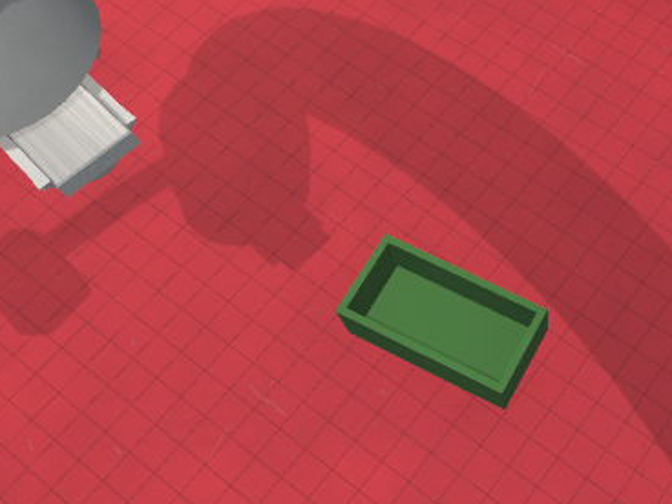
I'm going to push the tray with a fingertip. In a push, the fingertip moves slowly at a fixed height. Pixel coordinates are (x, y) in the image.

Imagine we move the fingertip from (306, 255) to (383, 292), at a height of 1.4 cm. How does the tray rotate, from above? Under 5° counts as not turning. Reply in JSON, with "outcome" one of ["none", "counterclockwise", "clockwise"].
{"outcome": "none"}
